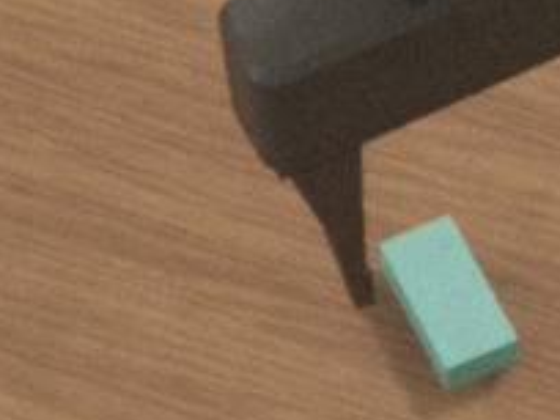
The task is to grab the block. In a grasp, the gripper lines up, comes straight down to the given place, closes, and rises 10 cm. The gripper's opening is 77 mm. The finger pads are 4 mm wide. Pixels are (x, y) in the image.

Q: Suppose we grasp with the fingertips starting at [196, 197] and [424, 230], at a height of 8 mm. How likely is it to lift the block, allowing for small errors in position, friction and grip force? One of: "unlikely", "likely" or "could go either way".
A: unlikely
